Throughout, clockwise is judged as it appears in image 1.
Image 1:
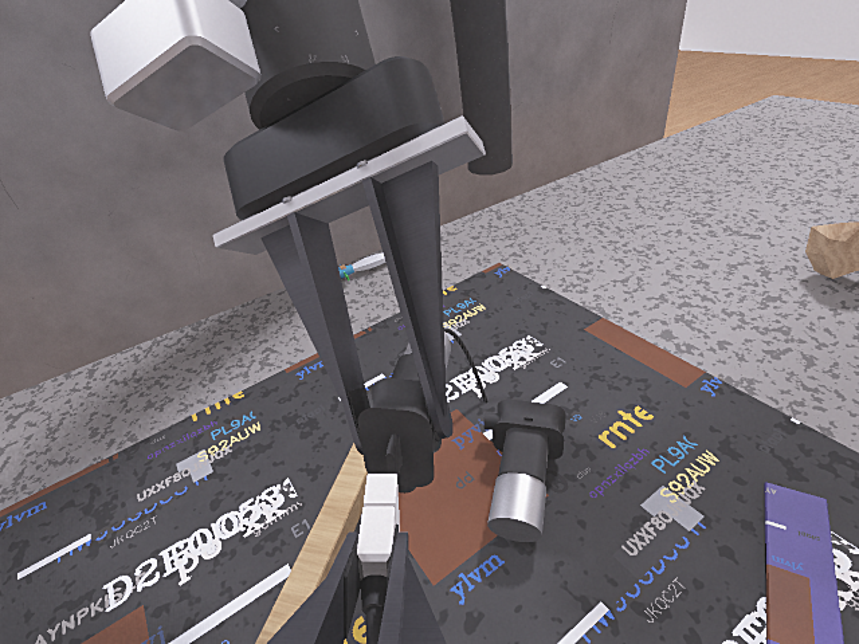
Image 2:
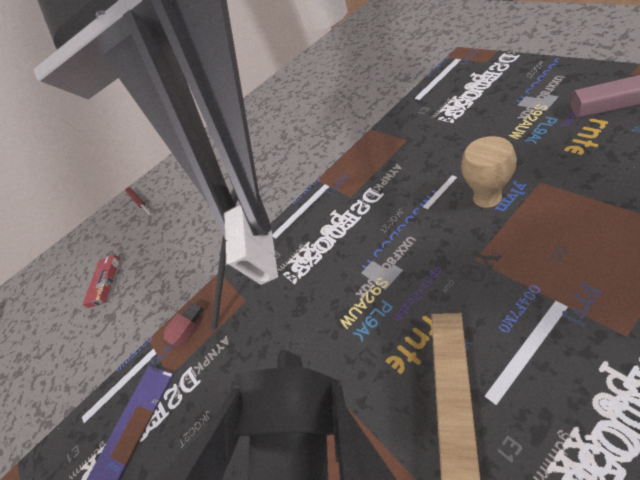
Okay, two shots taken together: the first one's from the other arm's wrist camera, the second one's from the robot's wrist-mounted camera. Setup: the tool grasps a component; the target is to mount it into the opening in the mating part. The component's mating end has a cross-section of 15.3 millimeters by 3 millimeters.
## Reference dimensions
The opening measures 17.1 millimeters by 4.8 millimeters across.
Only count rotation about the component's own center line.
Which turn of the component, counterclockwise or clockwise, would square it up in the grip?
counterclockwise
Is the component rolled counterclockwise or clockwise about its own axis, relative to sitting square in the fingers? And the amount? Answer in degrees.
23° clockwise
